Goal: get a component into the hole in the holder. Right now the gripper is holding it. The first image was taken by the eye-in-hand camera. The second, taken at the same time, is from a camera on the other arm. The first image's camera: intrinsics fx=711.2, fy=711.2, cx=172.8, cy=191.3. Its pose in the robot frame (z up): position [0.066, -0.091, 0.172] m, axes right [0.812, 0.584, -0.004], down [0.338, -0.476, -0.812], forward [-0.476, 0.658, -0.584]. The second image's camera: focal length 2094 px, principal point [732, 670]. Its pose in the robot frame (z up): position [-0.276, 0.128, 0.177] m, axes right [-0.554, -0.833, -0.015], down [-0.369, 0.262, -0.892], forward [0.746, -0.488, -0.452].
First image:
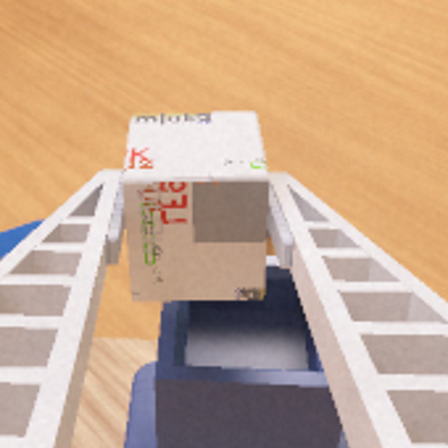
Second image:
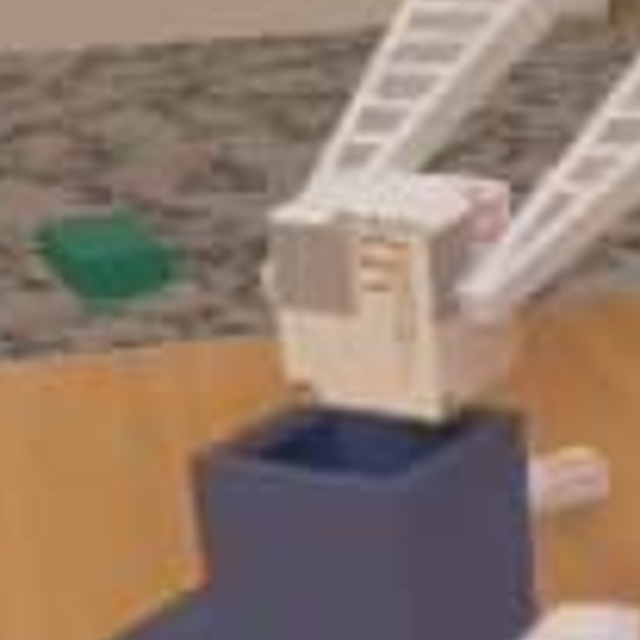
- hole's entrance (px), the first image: [249, 312]
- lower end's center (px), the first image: [196, 261]
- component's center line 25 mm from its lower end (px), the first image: [194, 158]
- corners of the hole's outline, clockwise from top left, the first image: [189, 268], [307, 272], [319, 364], [183, 358]
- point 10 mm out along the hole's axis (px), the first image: [252, 277]
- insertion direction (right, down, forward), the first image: [0.00, 0.81, 0.58]
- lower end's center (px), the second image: [406, 381]
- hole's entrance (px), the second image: [359, 434]
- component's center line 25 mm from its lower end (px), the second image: [391, 220]
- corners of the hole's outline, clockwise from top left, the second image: [237, 451], [335, 397], [477, 418], [386, 475]
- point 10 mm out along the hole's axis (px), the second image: [353, 373]
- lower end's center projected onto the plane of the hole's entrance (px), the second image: [412, 450]
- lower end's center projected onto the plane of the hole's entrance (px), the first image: [195, 300]
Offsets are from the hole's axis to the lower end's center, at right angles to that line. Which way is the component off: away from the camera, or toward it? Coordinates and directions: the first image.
away
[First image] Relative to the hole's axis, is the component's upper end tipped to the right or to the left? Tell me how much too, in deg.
left, 1.8°
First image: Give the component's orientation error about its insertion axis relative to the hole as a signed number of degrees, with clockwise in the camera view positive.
-2.9°
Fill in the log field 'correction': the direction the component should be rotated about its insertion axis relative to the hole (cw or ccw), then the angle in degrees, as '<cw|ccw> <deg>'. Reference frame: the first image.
cw 2.9
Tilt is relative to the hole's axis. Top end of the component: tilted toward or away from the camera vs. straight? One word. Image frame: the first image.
away
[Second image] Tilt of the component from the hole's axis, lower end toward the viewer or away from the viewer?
away
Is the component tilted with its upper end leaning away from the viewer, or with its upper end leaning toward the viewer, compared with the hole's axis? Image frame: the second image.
toward
